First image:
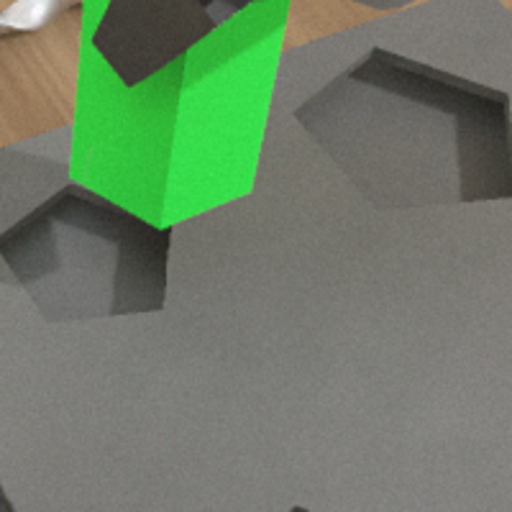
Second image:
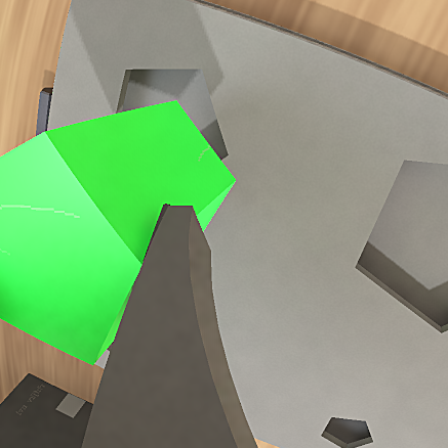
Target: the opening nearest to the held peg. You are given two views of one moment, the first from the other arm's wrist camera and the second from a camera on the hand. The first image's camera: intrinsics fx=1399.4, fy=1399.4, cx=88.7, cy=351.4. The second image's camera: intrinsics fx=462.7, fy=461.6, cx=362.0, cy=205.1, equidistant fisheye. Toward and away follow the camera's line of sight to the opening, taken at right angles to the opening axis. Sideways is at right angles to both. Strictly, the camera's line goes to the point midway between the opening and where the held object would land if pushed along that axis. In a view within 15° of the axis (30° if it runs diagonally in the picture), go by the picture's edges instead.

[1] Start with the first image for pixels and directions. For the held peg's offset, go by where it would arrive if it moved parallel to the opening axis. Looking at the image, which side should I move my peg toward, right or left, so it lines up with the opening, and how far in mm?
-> Left, 12.2 mm
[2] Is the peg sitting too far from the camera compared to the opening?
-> Yes
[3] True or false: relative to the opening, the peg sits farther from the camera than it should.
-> True
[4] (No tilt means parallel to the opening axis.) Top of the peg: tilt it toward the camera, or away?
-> Toward
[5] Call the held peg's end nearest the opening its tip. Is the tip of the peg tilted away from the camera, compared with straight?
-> No
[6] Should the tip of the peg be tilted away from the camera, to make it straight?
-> Yes
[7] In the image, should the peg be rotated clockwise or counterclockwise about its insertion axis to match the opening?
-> clockwise
